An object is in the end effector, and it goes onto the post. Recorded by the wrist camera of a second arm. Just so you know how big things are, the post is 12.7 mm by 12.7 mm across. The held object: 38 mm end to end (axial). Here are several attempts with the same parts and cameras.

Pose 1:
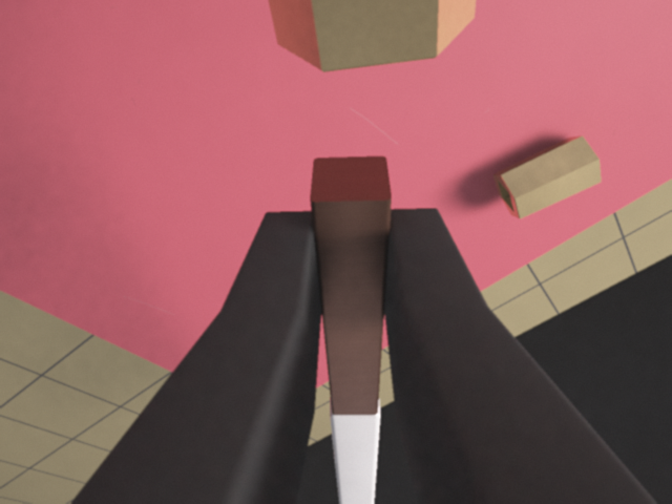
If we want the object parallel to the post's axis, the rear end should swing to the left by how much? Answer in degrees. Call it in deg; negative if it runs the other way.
-5
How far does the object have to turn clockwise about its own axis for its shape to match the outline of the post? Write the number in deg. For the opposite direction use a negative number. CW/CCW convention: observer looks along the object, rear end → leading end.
0
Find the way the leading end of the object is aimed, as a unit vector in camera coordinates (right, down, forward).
[0.13, 0.71, 0.69]
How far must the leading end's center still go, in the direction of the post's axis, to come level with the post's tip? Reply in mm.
20.8 mm

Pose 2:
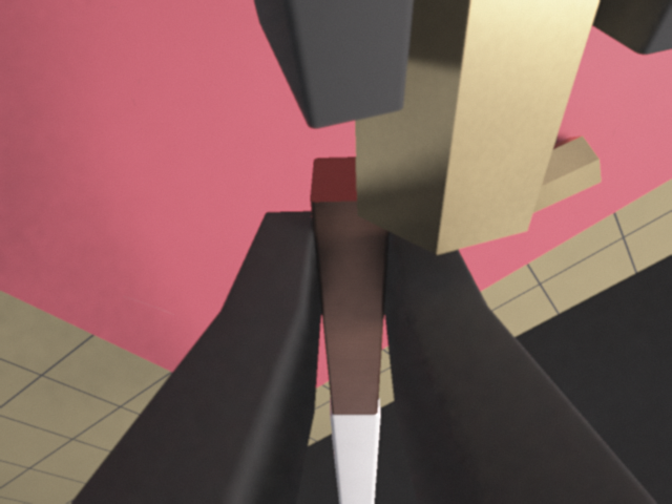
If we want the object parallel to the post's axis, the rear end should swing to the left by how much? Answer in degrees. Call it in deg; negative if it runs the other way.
-1
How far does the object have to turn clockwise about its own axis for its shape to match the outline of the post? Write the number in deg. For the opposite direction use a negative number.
+18
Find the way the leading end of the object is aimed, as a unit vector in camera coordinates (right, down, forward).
[0.06, 0.75, 0.66]
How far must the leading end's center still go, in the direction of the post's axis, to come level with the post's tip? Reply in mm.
0.7 mm

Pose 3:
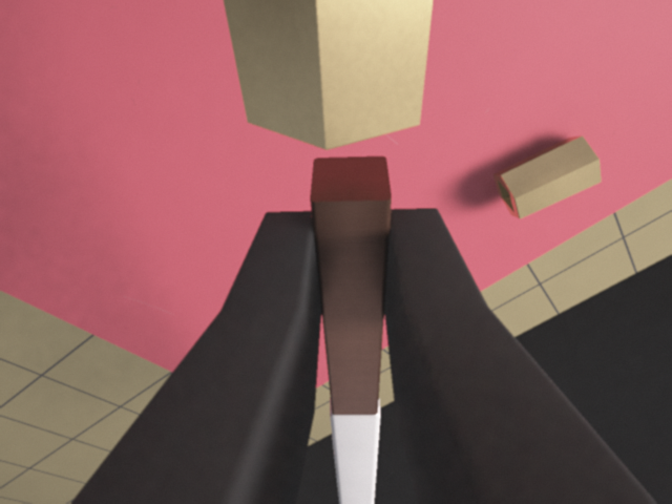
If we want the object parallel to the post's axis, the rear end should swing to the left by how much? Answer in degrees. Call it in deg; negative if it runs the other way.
0
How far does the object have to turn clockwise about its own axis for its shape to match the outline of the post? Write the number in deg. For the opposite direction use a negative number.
+25
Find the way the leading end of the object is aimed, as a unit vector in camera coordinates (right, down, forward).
[0.04, 0.72, 0.70]
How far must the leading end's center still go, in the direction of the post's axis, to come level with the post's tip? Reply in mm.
12.6 mm

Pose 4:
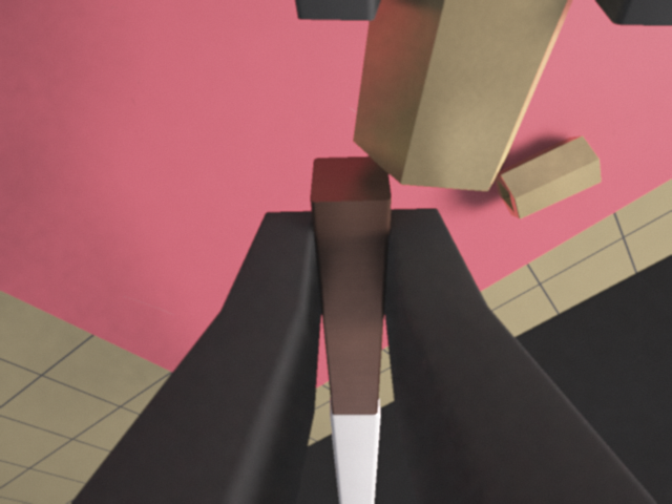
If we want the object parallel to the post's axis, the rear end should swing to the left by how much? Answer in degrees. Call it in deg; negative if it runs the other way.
+8
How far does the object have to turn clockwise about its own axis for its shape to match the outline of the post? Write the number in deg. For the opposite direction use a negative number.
+1
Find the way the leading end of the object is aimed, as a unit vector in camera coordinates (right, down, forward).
[-0.09, 0.72, 0.69]
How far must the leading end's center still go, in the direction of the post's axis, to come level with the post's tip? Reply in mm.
2.0 mm

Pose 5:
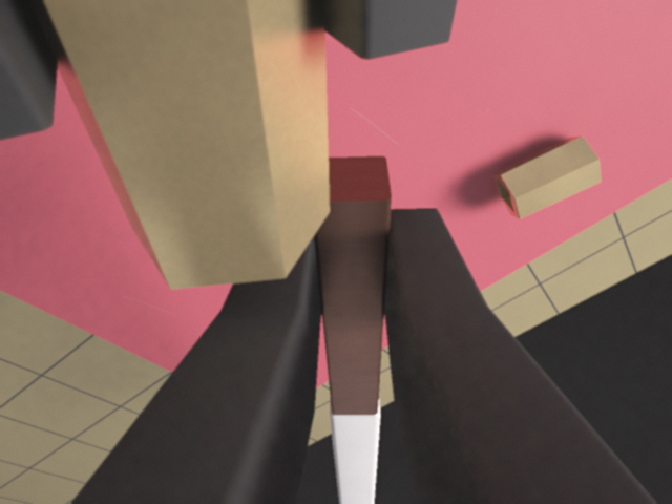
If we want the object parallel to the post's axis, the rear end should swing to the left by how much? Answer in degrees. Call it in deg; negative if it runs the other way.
+2
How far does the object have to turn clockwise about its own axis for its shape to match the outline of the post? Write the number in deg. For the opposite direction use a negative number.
+8
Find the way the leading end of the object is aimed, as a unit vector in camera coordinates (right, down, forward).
[0.01, 0.71, 0.71]
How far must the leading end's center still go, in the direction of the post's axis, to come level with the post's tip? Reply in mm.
2.9 mm

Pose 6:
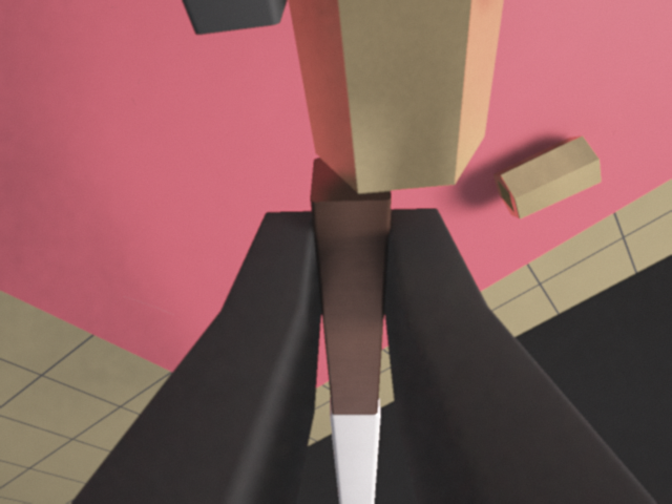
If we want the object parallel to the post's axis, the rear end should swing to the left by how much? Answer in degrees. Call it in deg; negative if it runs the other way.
-5
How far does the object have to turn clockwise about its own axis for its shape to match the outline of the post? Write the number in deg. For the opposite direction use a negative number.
0
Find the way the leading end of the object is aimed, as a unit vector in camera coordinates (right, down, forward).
[0.12, 0.70, 0.70]
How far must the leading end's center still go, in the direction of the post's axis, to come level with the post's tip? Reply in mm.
4.7 mm

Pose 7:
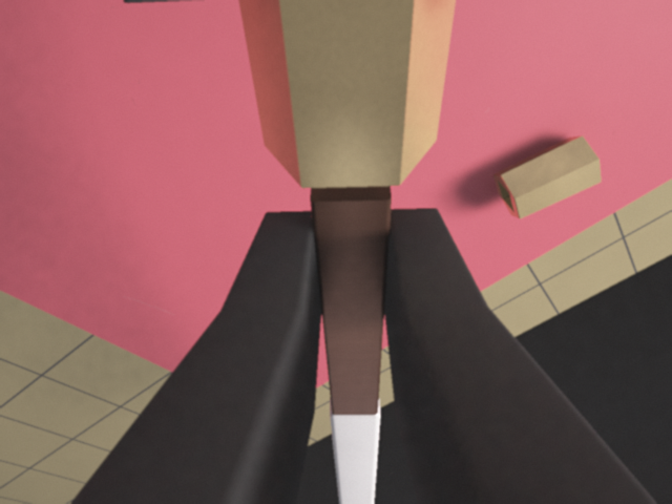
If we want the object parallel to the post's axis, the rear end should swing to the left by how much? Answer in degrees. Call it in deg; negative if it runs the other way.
0
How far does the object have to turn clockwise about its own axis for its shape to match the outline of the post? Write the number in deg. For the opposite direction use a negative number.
0
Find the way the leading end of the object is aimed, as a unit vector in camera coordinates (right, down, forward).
[0.04, 0.72, 0.70]
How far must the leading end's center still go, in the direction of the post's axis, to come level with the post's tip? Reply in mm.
6.0 mm

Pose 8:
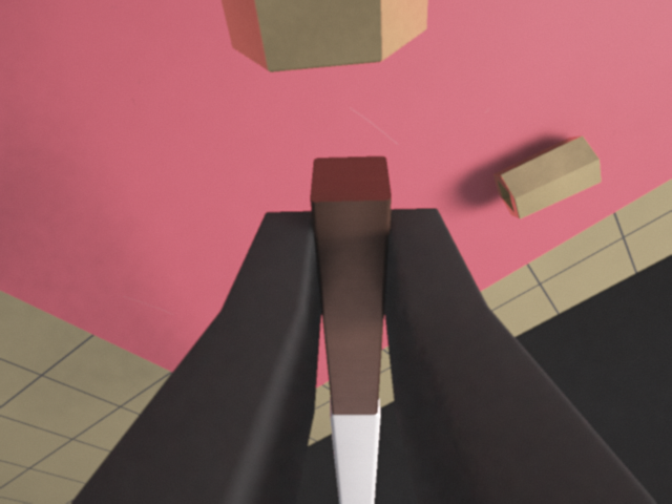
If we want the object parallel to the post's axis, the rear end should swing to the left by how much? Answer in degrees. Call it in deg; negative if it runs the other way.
-3
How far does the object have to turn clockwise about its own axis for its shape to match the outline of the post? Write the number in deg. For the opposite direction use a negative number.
0
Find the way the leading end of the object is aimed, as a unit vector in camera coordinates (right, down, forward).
[0.09, 0.75, 0.65]
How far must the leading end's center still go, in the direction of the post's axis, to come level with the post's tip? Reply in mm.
20.2 mm
